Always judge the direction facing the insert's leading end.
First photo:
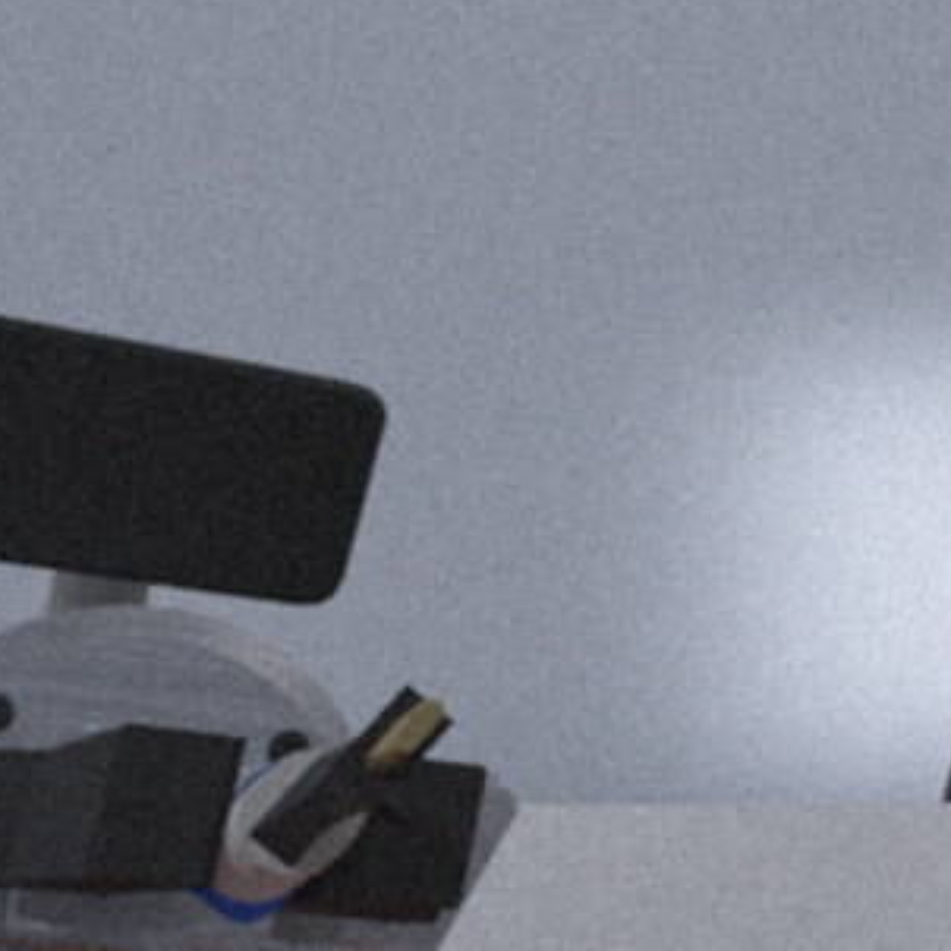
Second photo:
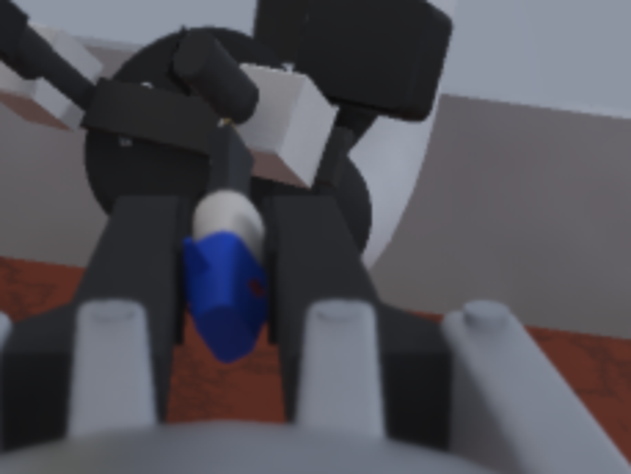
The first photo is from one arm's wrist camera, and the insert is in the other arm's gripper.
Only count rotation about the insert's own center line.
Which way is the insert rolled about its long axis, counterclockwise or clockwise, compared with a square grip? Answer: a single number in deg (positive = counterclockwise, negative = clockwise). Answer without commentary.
-32
